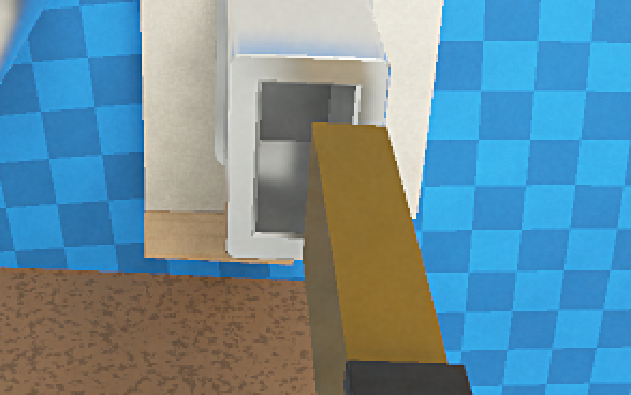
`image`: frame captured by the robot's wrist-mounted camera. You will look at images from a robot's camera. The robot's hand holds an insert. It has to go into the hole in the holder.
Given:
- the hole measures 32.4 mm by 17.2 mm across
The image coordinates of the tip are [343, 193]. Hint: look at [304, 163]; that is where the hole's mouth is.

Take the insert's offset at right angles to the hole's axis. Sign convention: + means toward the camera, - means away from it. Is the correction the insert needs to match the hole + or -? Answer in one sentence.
The correction is +.
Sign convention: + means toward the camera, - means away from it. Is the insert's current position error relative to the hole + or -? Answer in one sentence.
The error is -.
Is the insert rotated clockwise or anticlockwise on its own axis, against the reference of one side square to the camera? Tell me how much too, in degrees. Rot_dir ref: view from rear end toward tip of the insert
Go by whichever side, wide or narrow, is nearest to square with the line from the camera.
clockwise, 14 degrees
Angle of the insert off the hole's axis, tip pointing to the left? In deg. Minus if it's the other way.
0
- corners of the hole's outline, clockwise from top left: [261, 84], [356, 88], [342, 237], [255, 234]
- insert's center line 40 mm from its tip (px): [365, 323]
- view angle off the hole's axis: 29 degrees
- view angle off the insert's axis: 31 degrees
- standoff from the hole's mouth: 9.3 mm
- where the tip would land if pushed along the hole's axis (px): [338, 168]
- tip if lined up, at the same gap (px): [307, 187]
